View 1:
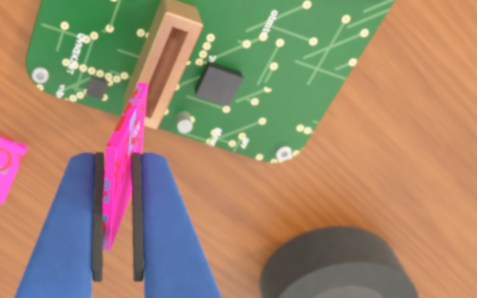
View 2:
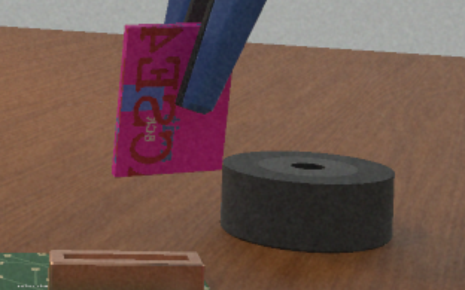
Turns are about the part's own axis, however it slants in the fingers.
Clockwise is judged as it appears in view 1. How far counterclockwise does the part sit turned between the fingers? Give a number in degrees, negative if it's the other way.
-3
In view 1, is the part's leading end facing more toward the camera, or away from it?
away
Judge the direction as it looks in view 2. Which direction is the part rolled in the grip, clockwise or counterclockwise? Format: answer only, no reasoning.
clockwise
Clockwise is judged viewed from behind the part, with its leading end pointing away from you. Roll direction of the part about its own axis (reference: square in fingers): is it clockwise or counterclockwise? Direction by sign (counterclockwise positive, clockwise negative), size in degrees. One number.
-3
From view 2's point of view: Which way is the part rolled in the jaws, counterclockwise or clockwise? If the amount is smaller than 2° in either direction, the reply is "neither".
clockwise
